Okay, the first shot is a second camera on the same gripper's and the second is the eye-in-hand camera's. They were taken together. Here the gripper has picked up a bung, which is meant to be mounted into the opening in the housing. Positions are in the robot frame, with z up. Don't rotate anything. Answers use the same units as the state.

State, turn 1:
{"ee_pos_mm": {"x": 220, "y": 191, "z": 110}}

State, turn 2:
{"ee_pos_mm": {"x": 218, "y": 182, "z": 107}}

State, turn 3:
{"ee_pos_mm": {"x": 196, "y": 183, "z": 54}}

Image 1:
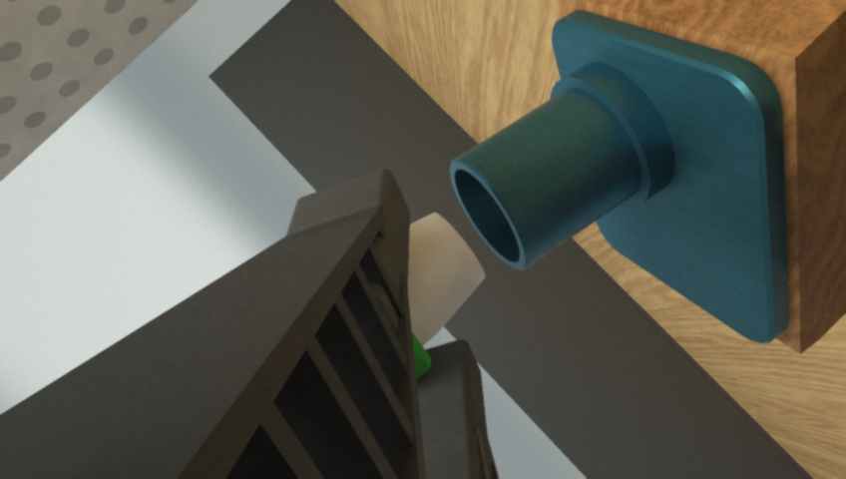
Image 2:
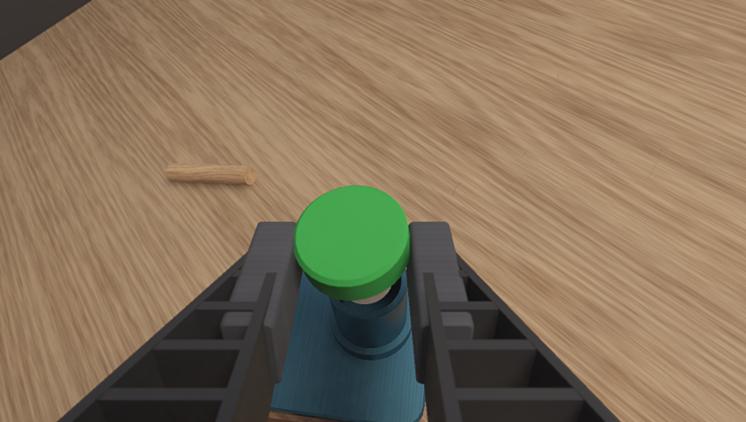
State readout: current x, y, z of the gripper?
{"x": 196, "y": 183, "z": 54}
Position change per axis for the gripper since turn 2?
{"x": -22, "y": 1, "z": -53}
